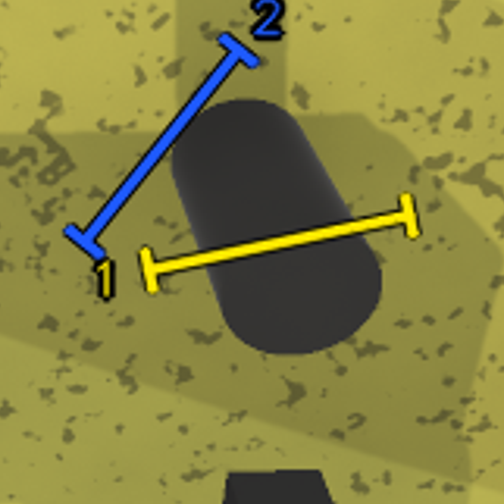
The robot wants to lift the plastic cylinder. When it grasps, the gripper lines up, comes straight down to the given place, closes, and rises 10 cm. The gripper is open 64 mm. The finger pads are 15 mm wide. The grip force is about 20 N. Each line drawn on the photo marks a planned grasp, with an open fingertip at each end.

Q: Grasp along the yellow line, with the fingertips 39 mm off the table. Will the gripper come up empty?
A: No.
